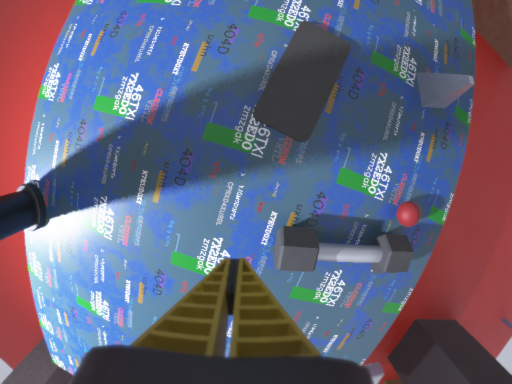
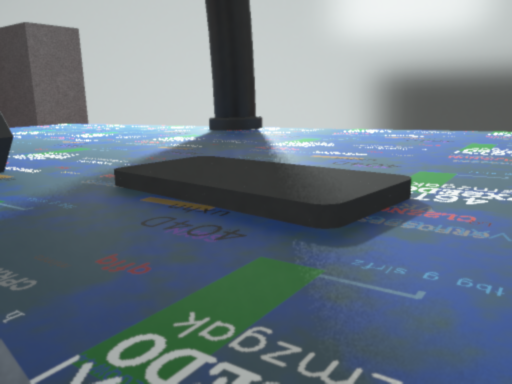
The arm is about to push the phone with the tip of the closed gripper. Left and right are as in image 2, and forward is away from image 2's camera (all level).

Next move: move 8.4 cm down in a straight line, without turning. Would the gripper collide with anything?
No.
